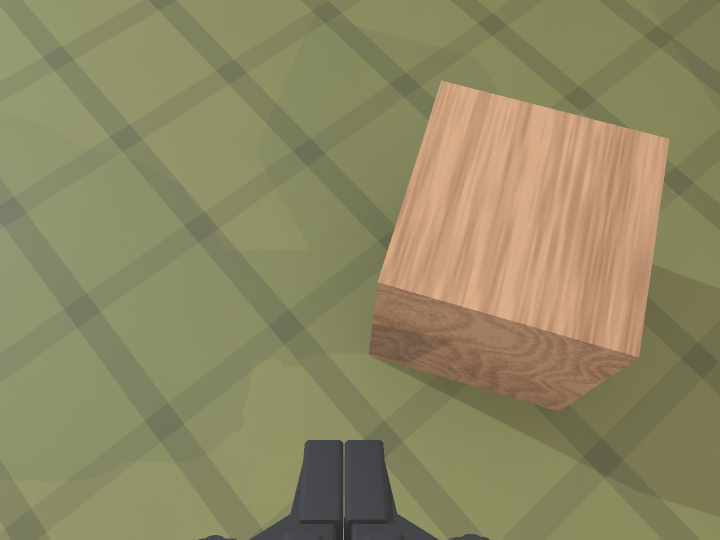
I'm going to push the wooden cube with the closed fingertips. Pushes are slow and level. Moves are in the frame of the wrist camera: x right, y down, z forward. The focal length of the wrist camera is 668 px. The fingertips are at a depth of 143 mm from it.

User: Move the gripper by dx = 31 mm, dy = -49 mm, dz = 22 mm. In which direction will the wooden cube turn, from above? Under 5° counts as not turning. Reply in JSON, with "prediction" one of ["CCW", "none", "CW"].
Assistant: {"prediction": "CW"}

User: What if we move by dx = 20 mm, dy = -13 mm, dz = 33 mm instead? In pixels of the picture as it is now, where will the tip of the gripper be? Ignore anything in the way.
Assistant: (422, 386)

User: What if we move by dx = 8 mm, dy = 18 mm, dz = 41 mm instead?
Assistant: (376, 495)

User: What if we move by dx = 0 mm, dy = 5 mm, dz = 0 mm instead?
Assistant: (343, 497)

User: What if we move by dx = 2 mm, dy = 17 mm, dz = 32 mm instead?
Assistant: (355, 500)
